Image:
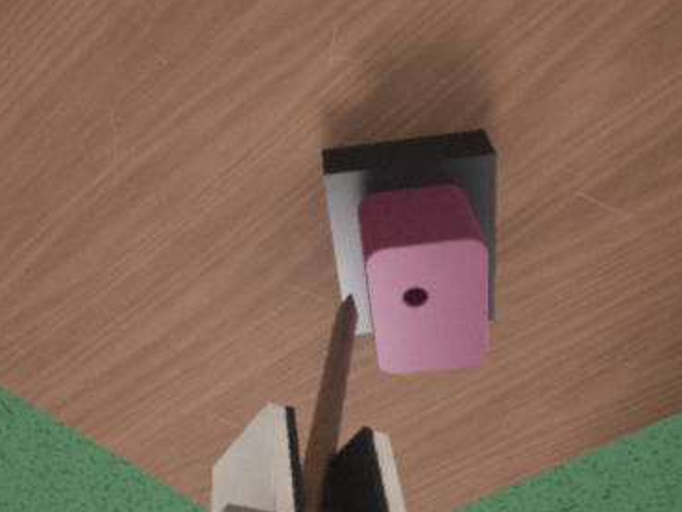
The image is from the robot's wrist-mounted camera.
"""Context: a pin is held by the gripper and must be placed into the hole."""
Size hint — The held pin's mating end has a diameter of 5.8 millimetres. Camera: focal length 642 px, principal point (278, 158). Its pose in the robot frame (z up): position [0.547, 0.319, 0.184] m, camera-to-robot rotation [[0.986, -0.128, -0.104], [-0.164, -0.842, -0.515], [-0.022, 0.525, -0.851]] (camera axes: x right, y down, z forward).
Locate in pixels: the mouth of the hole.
(415, 297)

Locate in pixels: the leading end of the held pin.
(350, 294)

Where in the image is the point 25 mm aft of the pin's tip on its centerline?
(338, 358)

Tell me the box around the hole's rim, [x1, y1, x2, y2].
[403, 288, 427, 306]

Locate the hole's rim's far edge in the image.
(416, 306)

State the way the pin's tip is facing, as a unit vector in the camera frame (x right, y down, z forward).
[0.21, -0.39, 0.90]

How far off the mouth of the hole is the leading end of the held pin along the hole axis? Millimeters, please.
15 mm

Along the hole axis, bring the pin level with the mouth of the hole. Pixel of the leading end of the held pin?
(346, 257)

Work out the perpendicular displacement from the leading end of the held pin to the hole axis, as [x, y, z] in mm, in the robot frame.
[18.3, -18.3, 0.0]

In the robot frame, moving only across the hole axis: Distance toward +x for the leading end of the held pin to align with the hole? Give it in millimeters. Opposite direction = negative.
18

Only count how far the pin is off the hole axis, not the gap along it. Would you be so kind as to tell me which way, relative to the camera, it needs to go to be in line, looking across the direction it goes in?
Away from the camera

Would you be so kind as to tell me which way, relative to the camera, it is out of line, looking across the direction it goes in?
Toward the camera

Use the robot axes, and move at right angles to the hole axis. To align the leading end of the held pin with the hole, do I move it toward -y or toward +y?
-y

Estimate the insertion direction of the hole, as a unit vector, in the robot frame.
[0.00, 0.00, -1.00]

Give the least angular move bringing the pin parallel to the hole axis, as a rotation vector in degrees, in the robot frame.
[10, 10, 0]

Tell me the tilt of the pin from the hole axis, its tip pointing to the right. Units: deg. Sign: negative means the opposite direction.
9

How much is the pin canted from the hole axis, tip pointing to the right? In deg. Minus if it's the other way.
9

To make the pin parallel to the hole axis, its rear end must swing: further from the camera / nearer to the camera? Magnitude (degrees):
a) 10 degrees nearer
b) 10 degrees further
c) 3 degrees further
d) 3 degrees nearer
b
